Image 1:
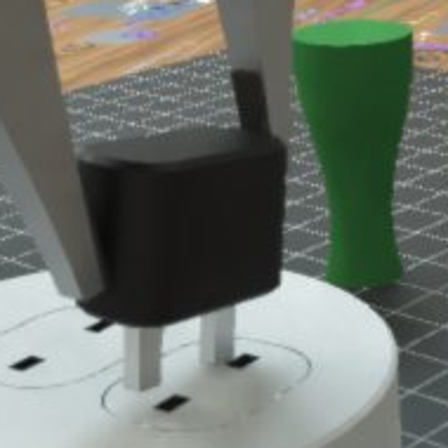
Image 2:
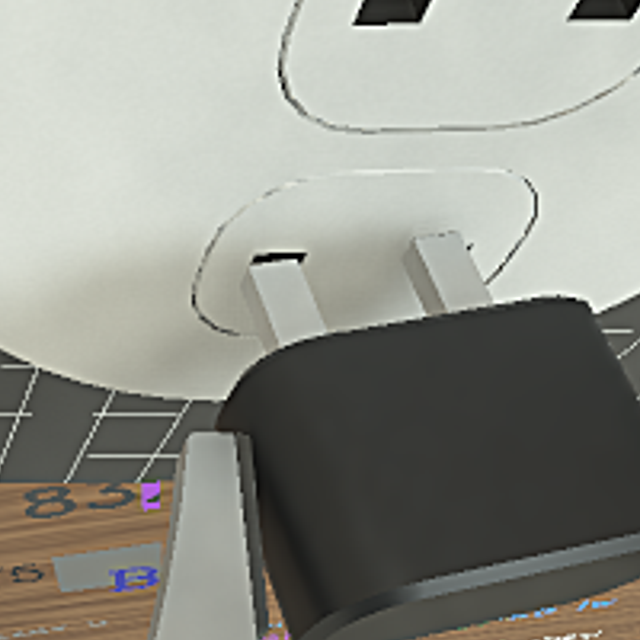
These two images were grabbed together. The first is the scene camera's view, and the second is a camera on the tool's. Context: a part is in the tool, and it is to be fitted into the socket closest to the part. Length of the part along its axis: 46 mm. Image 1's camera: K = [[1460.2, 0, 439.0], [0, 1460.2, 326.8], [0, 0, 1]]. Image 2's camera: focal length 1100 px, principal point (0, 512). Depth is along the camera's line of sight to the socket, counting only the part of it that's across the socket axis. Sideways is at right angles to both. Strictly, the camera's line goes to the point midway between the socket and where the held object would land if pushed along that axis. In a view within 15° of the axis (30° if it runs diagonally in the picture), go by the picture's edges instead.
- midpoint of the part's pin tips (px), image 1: (180, 373)
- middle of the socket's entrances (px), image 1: (208, 381)
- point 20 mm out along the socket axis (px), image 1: (198, 289)
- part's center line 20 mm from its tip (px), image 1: (183, 277)
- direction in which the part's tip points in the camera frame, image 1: [-0.08, 0.95, 0.30]
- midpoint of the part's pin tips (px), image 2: (348, 255)
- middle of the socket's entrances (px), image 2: (358, 261)
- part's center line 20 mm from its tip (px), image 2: (408, 393)
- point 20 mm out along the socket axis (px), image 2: (397, 393)
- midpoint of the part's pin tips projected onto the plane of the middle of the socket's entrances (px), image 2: (344, 241)
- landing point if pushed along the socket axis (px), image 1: (181, 383)

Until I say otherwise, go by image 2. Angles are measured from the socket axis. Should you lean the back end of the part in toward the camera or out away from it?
toward

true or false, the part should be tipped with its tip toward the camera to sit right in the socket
false

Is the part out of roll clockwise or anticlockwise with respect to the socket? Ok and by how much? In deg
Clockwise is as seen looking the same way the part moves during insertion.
0.6 degrees clockwise

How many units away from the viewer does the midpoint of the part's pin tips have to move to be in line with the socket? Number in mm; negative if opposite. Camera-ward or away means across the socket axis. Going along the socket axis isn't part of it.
5.2

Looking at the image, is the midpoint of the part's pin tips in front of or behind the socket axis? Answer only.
in front
